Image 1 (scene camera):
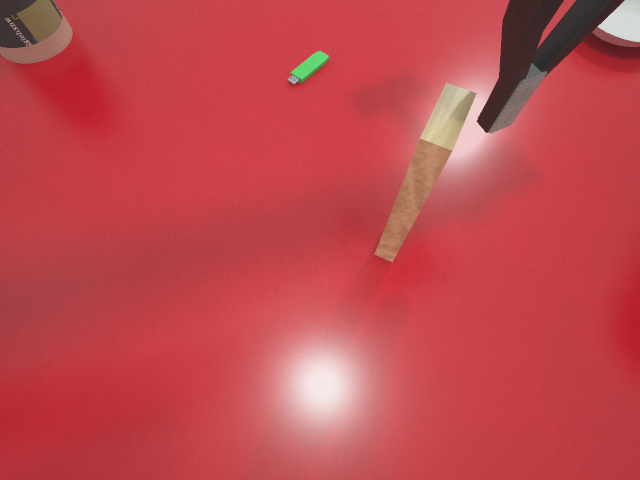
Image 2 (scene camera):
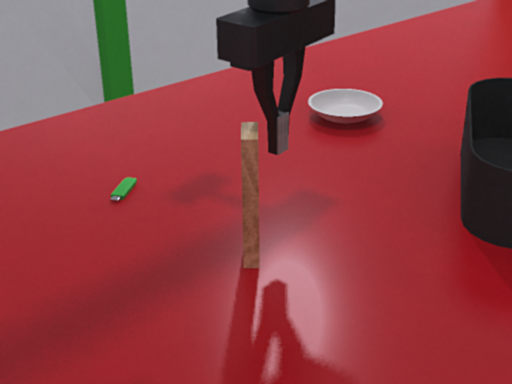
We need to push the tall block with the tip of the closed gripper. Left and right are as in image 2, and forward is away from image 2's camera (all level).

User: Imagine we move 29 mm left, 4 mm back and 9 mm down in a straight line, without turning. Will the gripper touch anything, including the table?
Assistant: No.
